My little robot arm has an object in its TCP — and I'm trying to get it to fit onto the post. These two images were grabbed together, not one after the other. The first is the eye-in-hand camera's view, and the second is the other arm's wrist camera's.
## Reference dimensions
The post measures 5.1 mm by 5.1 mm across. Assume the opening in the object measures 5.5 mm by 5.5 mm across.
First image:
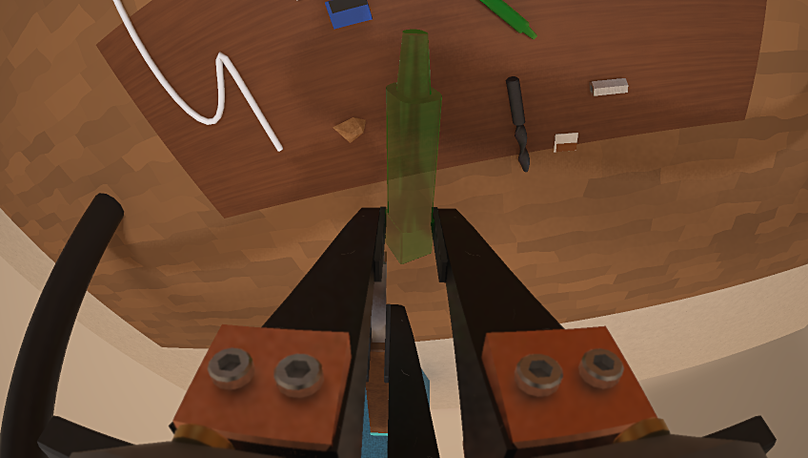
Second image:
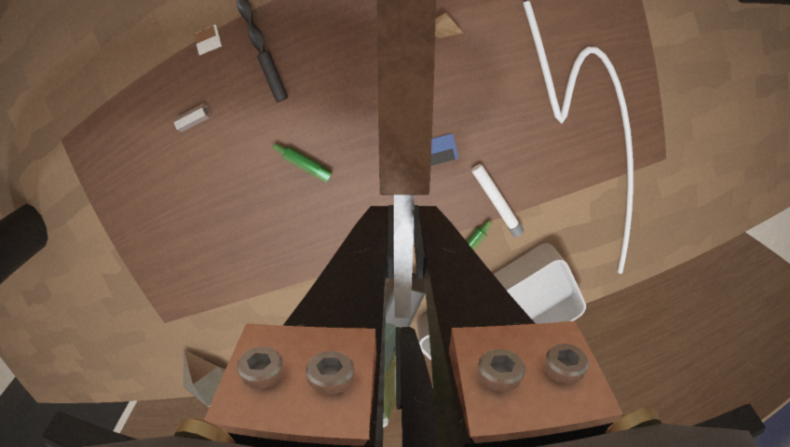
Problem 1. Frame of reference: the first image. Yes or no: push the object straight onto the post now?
No. Roll the object 28° clockwise, as seen from its tail end. Shift the object 8.6 mm left and 1.9 mm away from the camera. Then slide it straight on.

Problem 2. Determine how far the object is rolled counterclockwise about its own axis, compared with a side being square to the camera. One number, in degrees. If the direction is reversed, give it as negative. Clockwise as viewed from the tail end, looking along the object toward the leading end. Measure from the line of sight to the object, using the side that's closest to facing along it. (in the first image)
29

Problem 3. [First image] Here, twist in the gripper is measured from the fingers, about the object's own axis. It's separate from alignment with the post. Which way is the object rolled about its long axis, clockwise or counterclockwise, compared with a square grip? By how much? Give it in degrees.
28° counterclockwise

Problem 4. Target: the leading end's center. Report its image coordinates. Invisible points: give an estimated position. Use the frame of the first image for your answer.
(408, 247)

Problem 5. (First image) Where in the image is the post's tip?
(378, 256)

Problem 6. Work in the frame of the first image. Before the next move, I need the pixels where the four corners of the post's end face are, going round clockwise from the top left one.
(371, 251), (385, 251), (384, 261), (370, 261)

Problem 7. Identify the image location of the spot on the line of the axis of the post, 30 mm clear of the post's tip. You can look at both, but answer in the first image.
(377, 170)

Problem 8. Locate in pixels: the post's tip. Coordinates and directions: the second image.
(402, 313)

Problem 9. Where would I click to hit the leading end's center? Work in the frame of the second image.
(376, 329)

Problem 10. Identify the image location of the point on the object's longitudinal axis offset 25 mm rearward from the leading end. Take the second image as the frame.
(380, 375)

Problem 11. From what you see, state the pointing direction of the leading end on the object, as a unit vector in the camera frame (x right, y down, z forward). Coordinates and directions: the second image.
[-0.03, -0.87, -0.49]

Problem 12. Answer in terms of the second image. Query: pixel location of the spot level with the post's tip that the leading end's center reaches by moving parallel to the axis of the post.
(375, 317)

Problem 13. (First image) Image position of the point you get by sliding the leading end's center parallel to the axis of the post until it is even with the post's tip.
(407, 261)

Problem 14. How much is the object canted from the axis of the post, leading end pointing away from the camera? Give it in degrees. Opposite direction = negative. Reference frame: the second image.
1

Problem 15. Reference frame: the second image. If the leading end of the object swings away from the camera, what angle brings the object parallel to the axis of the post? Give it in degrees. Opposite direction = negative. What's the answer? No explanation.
-1

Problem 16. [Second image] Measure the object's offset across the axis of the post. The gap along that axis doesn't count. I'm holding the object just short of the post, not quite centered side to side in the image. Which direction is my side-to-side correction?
Rightward.

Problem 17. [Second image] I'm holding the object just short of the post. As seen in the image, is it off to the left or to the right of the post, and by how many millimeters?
To the left, 8.6 mm
